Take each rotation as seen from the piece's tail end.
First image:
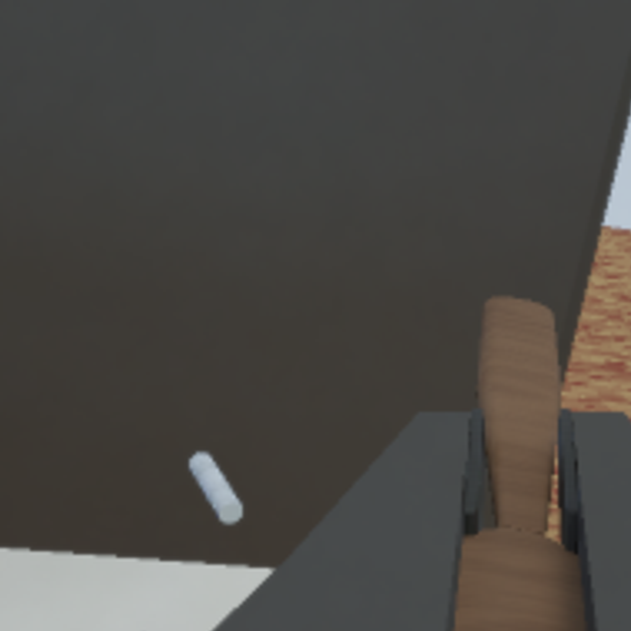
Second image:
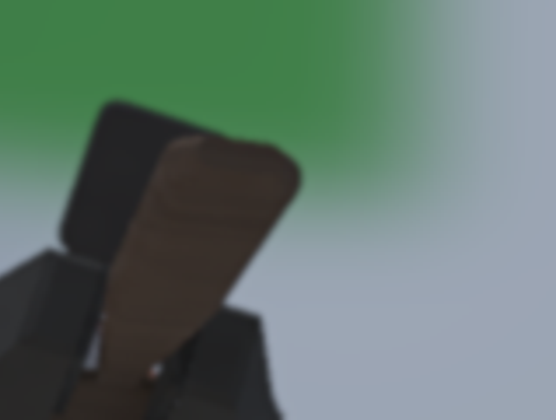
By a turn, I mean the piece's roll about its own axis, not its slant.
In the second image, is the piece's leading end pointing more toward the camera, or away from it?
Toward
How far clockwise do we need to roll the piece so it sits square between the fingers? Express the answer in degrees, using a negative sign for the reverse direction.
-12
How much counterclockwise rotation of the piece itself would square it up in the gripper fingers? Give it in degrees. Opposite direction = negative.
12
